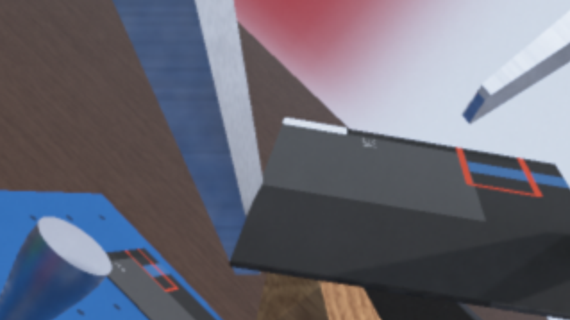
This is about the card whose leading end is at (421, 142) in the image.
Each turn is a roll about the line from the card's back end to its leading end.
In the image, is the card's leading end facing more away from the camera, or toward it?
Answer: Away
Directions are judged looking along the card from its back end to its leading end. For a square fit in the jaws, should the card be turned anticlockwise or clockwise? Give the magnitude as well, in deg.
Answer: 10° anticlockwise
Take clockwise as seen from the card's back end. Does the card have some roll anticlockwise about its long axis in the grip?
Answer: No
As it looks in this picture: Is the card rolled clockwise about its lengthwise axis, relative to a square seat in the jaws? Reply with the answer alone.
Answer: Yes
